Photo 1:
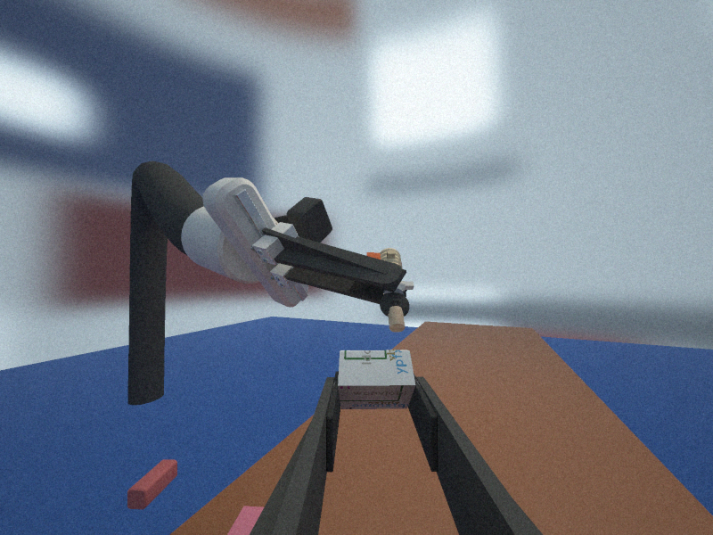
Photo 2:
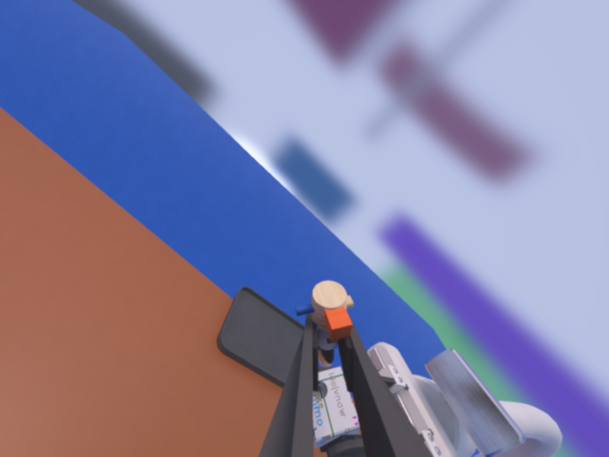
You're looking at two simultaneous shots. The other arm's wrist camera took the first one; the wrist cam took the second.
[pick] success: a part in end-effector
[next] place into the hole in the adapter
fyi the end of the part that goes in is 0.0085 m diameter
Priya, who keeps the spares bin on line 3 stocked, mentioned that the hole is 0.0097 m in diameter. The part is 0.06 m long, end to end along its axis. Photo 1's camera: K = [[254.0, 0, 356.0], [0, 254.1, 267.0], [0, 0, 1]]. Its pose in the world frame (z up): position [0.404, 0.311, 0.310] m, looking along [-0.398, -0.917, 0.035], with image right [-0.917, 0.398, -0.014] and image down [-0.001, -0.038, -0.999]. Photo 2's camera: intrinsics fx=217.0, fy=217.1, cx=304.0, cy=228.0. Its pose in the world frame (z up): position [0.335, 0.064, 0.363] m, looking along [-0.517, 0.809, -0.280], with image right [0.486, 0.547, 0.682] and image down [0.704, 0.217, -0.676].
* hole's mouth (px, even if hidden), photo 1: [385, 367]
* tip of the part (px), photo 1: [397, 328]
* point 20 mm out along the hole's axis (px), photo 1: [382, 332]
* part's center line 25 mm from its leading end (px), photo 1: [393, 293]
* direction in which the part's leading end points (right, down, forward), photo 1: [-0.02, 0.67, -0.74]
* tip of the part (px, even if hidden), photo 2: [325, 359]
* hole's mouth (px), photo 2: [319, 389]
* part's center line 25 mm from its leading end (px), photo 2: [326, 336]
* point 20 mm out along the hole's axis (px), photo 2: [320, 375]
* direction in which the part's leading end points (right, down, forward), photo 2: [0.03, 0.83, 0.56]
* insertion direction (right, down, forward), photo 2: [0.02, 0.82, 0.57]
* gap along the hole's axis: 19 mm
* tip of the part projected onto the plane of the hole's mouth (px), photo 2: [324, 373]
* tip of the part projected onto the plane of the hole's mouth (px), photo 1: [401, 361]
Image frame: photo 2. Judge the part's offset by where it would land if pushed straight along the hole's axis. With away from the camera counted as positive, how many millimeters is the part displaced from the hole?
9 mm
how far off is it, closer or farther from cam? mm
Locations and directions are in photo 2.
farther, 9 mm
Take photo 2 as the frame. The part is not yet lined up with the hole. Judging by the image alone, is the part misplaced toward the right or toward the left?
Toward the right
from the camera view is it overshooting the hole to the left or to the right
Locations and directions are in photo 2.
to the right
